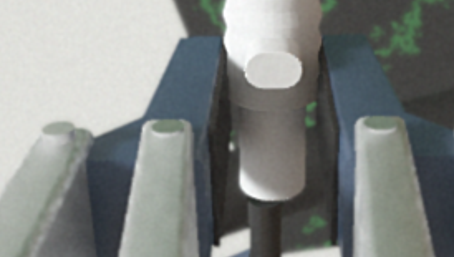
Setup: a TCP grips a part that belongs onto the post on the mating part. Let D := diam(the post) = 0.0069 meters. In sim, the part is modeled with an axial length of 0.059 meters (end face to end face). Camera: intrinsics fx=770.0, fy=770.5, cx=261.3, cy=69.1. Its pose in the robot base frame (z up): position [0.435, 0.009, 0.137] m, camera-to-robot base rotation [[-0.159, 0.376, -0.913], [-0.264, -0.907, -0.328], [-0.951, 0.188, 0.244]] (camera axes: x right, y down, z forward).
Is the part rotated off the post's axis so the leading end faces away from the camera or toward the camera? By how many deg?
Away, 0.5°
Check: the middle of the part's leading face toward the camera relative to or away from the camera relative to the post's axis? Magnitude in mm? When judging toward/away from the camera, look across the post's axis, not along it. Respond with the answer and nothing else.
Toward, 0.7 mm
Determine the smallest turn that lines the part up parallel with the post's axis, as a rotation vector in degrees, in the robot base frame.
[1, 0, 0]
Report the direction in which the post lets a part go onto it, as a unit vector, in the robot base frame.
[0.00, -0.97, 0.25]
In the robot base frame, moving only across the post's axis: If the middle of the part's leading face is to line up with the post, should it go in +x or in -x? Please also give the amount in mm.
-x, 0.5 mm
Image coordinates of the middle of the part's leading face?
(272, 184)
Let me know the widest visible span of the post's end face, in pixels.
34 px
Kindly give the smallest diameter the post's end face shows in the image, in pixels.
18 px
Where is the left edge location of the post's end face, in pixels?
(248, 198)
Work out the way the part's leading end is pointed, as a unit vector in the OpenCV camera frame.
[0.00, 0.92, 0.39]
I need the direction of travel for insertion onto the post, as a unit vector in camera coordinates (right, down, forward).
[0.01, 0.93, 0.38]
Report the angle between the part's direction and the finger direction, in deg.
89.2°
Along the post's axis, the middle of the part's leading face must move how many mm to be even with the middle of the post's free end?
3.8 mm
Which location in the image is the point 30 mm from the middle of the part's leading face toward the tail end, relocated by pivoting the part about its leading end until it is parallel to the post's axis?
(271, 43)
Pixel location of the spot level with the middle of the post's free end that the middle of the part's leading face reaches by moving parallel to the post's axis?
(272, 200)
